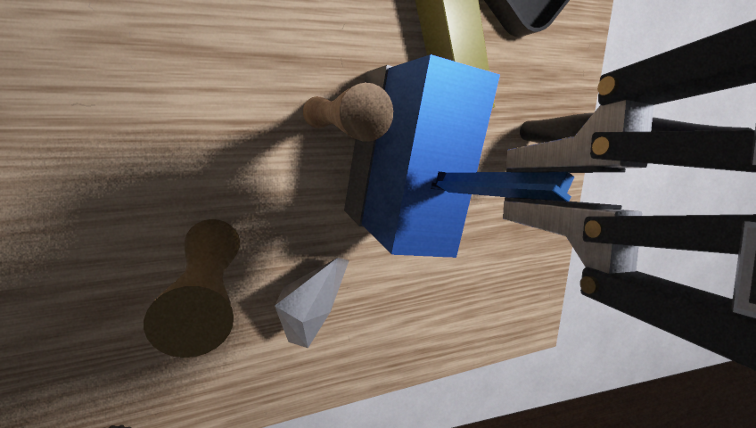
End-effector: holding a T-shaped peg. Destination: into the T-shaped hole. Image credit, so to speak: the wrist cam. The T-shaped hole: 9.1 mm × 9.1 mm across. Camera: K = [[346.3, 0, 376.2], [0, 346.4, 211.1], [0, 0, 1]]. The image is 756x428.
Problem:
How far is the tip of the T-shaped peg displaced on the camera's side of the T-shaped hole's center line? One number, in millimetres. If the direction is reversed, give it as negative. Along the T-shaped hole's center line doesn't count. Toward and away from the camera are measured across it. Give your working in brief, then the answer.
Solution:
Tip at (445, 181), T-shaped hole at (440, 180)
Gap along the axis ≈ 1.4 mm
Pushed straight in, it lands at (444, 181)
Its miss has a component of 3.6 px away from the camera
Scale that way ≈ 1.71 px/mm
Offset = 3.6 / 1.71 = 2.1 mm
So: -2.1
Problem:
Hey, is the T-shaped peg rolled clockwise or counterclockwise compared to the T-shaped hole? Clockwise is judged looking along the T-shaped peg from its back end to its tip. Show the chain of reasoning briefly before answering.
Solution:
Across its tip, its midline runs from (442, 188) to (449, 174)
Matched to the T-shaped hole, that would run from (444, 189) to (446, 173)
So it's rolled about 22° clockwise
So: clockwise
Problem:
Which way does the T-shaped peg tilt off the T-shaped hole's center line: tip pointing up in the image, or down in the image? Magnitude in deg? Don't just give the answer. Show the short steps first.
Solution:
Tip at (445, 181)
50 mm back along its center line: (519, 183)
If it were straight, that would be at (515, 206)
The difference has a component of 22.7 px up in the image
At about 2.79 px/mm, that's 22.7 / 2.79 = 8.1 mm
Its back end leans asin(8.1 / 50) = 9° that way, so its tip points down in the image
So: down, 9°
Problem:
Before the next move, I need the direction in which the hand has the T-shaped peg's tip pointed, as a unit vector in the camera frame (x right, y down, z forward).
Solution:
[-0.35, -0.10, 0.93]
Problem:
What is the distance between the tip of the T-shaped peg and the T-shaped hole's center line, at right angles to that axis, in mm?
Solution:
2.2 mm
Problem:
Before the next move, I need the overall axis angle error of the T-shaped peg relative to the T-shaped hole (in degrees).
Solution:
10°
